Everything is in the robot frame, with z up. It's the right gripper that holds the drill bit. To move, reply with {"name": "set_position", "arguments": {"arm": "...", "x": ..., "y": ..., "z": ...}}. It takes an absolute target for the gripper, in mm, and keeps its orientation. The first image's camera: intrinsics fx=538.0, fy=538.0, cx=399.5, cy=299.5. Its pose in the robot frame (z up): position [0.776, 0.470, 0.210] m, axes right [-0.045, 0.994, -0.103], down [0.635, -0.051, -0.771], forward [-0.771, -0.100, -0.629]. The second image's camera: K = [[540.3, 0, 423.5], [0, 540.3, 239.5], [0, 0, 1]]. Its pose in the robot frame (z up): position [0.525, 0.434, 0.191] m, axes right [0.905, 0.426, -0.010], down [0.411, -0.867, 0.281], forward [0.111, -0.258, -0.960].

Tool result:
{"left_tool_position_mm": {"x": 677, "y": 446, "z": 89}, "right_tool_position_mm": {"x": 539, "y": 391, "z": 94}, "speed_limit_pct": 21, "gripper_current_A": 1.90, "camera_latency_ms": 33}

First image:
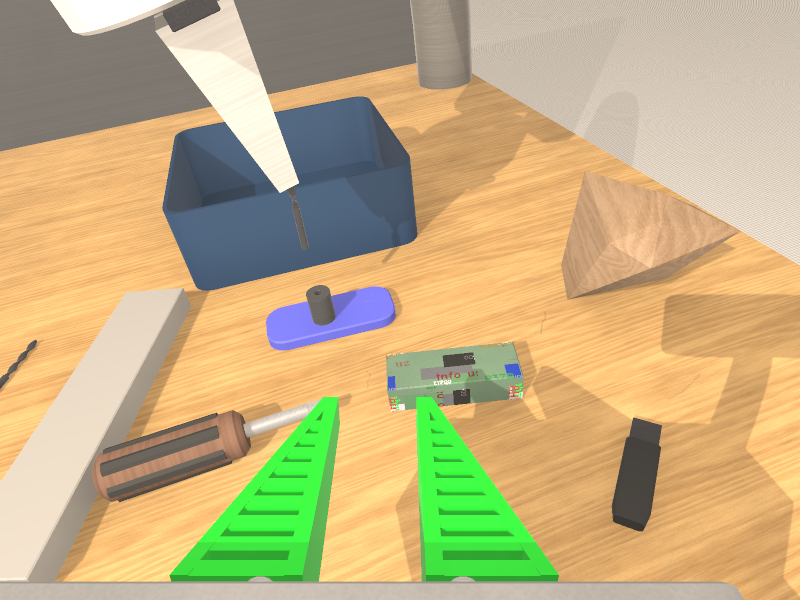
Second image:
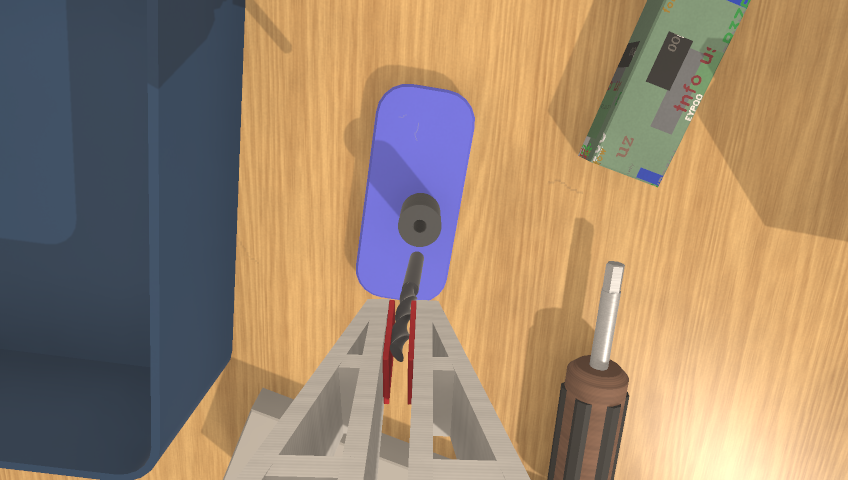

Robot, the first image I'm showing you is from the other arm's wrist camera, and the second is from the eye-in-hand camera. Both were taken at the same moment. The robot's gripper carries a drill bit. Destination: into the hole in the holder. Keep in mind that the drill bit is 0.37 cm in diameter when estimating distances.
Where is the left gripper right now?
{"x": 677, "y": 446, "z": 89}

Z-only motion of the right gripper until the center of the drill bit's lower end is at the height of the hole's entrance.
{"name": "set_position", "arguments": {"arm": "right", "x": 539, "y": 391, "z": 64}}

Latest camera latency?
33 ms
